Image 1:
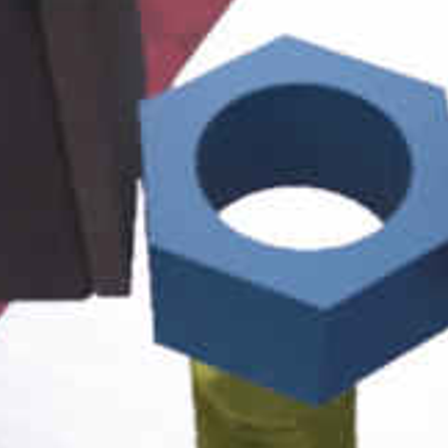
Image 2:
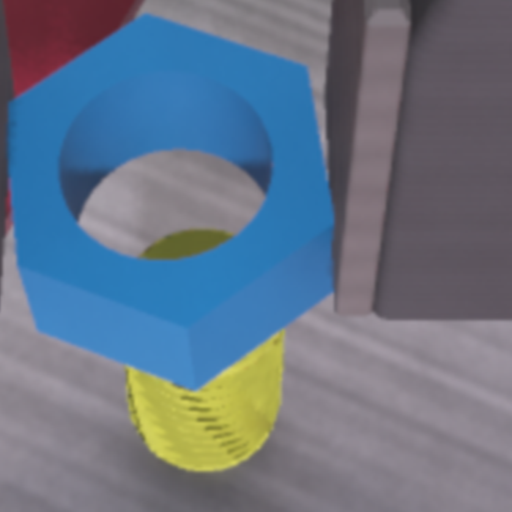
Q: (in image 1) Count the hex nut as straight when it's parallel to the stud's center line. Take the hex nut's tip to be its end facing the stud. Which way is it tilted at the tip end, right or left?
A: left

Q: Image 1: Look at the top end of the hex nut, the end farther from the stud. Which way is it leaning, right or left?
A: Right

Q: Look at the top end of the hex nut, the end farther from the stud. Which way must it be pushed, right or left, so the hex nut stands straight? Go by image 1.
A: Left

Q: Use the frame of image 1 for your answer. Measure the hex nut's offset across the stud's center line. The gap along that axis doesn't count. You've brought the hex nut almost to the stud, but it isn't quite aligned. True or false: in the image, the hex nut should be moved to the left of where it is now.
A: True

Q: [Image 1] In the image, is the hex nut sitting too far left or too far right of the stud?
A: Right

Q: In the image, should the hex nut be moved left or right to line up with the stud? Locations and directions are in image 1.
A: Left
